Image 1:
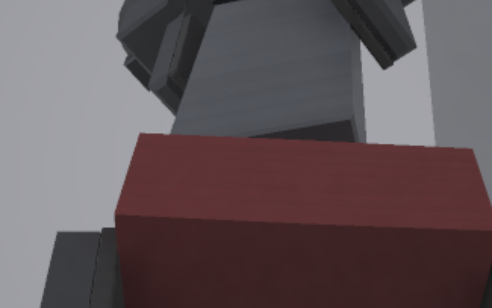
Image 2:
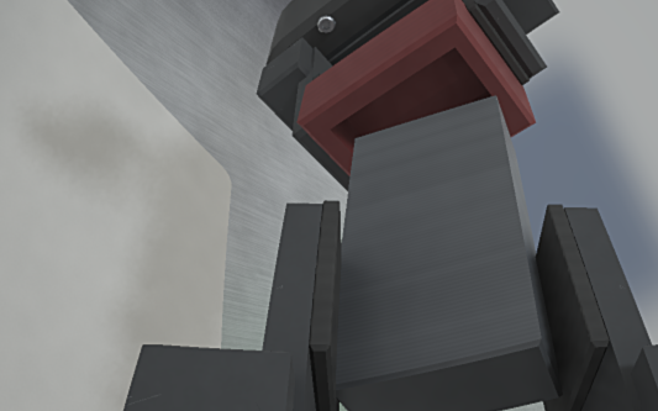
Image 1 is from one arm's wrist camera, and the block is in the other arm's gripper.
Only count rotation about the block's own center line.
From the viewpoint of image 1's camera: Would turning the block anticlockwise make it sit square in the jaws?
Yes
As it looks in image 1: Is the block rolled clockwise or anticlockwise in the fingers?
Clockwise
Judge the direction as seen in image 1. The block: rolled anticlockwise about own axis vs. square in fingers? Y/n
No
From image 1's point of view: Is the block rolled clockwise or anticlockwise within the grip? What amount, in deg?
Clockwise, 24 deg
